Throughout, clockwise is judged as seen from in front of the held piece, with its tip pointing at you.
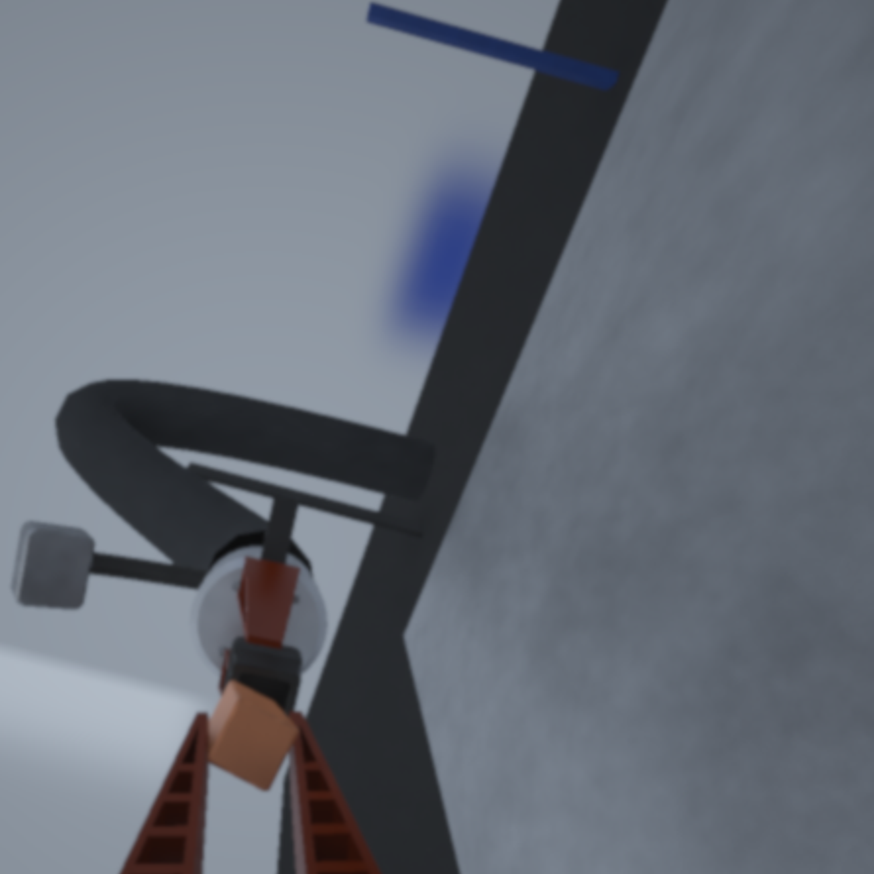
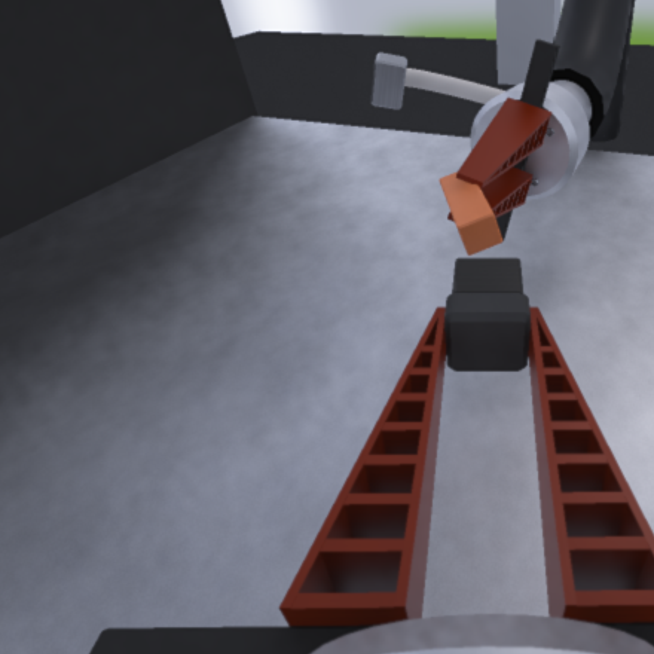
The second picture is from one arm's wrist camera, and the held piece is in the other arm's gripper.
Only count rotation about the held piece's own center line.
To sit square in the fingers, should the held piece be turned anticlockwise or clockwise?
clockwise
